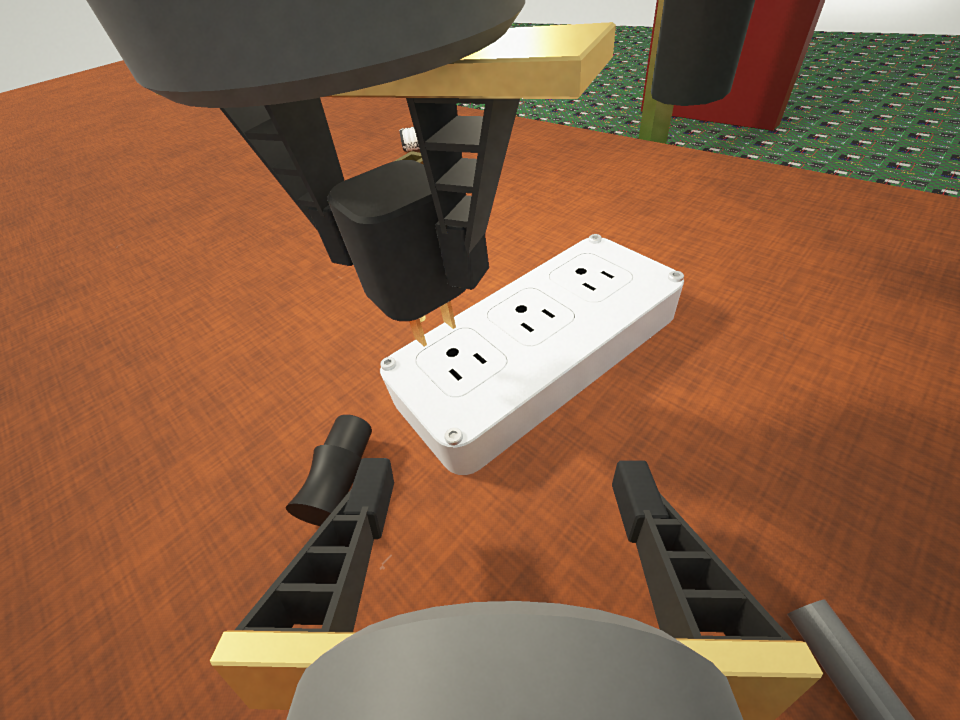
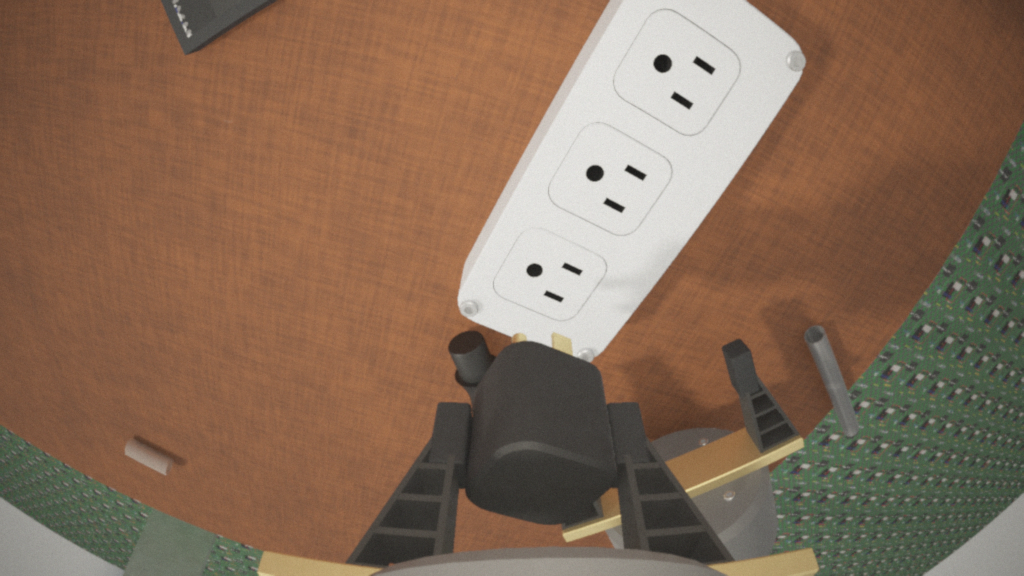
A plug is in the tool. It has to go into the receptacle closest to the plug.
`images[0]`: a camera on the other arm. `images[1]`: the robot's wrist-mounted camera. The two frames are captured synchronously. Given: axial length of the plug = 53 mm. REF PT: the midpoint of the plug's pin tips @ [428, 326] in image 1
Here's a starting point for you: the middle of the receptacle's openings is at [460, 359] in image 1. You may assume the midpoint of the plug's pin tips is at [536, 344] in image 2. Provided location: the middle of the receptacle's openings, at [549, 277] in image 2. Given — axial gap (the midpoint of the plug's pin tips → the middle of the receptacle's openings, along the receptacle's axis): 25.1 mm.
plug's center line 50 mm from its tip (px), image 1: [391, 197]
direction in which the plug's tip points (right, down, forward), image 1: [0.12, 0.68, 0.73]
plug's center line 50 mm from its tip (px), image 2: [539, 480]
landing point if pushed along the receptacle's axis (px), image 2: [535, 297]
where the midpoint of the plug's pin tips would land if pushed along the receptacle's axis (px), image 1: [441, 371]
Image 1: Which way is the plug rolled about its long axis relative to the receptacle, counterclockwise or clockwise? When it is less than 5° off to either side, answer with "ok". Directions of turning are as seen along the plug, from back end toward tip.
ok
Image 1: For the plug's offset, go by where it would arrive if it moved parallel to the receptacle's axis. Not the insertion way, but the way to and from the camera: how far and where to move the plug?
3.6 mm farther from the camera
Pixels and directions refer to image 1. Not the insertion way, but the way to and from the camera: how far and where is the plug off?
3.6 mm too close to the camera
